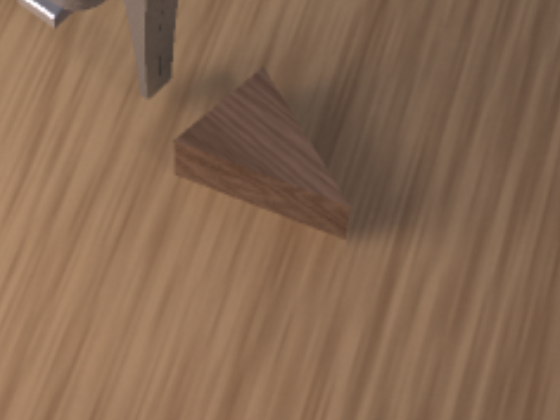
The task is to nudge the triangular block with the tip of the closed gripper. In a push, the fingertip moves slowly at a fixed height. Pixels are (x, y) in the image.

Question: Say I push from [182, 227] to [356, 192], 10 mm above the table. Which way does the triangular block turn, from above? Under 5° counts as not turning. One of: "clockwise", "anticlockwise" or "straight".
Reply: anticlockwise

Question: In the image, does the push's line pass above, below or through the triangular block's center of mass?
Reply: Below it

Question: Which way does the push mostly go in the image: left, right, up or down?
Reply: right
